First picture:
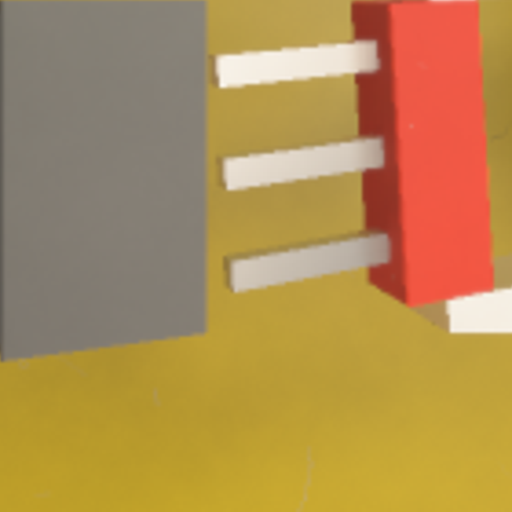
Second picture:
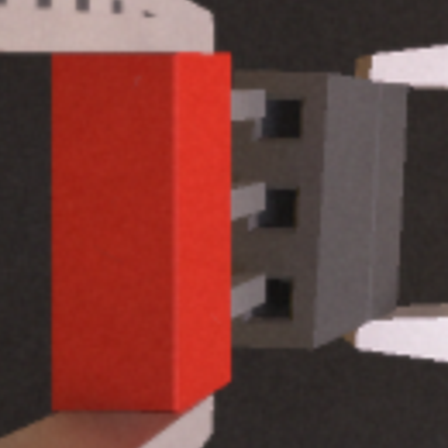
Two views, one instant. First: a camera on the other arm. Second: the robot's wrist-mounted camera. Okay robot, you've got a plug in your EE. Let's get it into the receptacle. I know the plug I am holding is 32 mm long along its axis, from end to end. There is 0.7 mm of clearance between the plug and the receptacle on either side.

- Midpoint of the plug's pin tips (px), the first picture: [221, 172]
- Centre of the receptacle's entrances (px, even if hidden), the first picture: [191, 160]
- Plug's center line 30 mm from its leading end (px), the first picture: [452, 139]
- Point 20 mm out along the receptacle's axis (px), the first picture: [357, 149]
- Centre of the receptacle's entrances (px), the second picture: [273, 208]
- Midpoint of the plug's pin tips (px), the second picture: [251, 195]
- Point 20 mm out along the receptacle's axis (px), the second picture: [200, 218]
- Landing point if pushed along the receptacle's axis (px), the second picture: [264, 194]
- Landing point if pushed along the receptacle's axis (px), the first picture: [188, 175]

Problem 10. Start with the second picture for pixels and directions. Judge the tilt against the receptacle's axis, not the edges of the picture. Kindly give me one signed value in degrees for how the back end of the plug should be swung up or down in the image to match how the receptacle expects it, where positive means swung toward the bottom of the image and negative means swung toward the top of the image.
-4°

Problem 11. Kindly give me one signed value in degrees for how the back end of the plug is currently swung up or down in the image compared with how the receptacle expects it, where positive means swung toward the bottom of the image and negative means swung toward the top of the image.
+4°

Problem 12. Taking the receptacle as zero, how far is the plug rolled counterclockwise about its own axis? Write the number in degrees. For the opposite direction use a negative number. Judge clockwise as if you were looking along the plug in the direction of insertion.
1

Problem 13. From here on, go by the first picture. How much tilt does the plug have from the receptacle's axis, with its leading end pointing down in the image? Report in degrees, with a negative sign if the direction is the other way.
4

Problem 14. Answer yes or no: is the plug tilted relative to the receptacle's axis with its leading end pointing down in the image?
Yes
